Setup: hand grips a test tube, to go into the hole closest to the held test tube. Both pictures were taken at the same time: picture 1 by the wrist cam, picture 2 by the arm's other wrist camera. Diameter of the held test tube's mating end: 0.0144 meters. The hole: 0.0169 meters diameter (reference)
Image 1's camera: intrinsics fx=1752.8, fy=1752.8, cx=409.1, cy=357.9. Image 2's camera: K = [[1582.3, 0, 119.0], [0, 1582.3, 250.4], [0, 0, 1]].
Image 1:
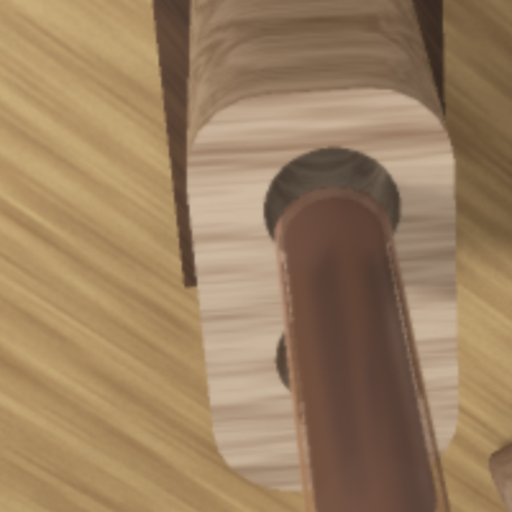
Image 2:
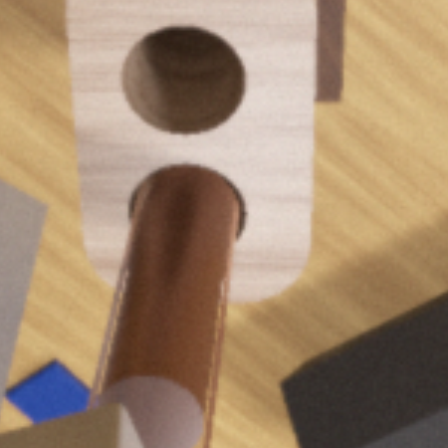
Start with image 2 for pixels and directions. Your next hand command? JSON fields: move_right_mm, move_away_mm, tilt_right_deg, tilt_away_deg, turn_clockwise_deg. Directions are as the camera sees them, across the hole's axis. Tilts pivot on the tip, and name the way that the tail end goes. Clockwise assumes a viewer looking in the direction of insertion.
{"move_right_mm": 0.1, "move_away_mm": 2.2, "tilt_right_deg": 2, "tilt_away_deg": 5, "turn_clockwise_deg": 0}
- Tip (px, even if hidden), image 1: (332, 232)
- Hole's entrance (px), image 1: (332, 210)
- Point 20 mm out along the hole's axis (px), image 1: (343, 291)
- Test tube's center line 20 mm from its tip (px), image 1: (348, 328)
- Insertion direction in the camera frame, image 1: [-0.10, -0.53, 0.84]
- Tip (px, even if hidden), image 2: (187, 207)
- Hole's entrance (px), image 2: (187, 213)
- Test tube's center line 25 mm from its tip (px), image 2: (170, 302)
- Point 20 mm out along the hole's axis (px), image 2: (178, 299)
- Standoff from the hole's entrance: 1.6 mm
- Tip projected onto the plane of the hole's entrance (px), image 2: (188, 200)
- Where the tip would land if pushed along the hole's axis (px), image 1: (331, 226)
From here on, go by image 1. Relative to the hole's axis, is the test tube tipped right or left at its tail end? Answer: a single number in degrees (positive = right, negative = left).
1.0
